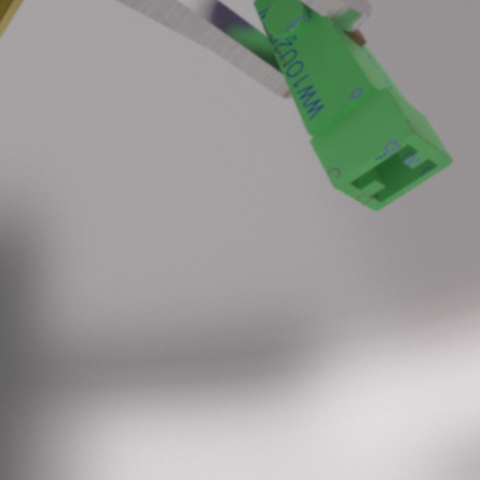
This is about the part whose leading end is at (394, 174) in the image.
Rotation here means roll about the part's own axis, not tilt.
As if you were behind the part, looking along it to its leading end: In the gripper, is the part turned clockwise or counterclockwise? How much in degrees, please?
16 degrees counterclockwise
